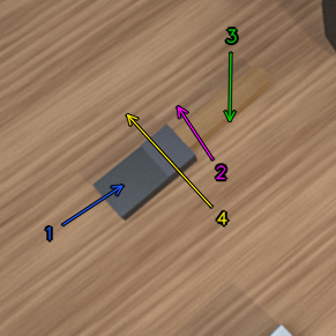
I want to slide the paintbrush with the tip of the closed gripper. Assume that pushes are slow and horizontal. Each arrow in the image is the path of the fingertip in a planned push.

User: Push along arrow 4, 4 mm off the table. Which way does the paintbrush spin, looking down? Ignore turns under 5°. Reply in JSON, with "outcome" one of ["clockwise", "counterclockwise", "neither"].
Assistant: {"outcome": "clockwise"}
